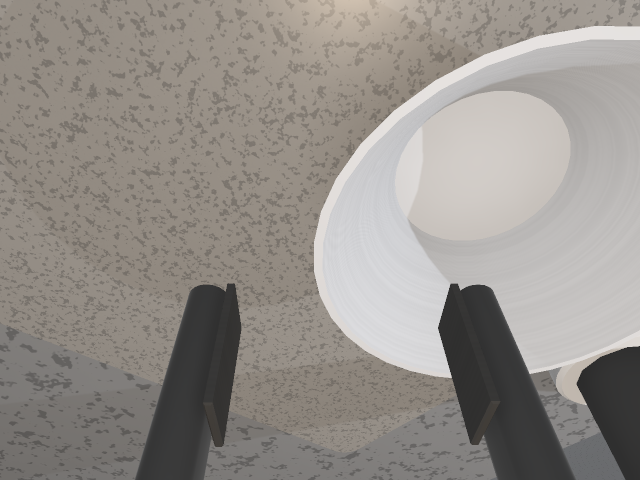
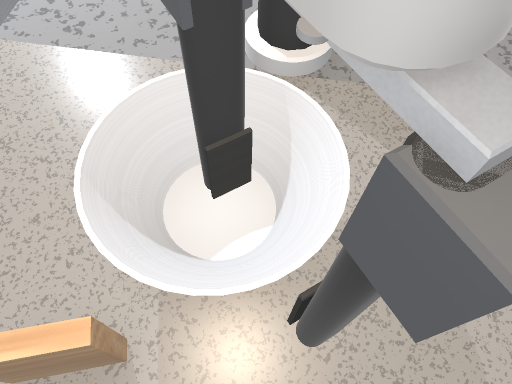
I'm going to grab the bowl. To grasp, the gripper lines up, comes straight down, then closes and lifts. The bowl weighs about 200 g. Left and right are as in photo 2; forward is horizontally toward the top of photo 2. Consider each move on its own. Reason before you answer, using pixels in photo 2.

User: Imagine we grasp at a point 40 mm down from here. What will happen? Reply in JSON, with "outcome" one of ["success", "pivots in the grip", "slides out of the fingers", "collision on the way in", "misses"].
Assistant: Open fingertips: (234, 225) and (296, 326)
Their height above the table: 61 mm
Way in: clear.
The fingers overlap it by 5 mm from their tips.
Width at the pads: 7 mm
Once gripped, the pads press on it about 15° from head-on.
Weight: about 200 g
Center of mass: (217, 190), 81 mm horizontally from the middle of where it's gripped
That's more twist than the pads can resist.
Answer: {"outcome": "pivots in the grip"}

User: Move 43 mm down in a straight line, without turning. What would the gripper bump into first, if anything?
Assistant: Path of the gripper's tip: (267, 244) to (263, 273)
Height above the table: 101 mm to 58 mm
Nothing is in the way.
Answer: Nothing
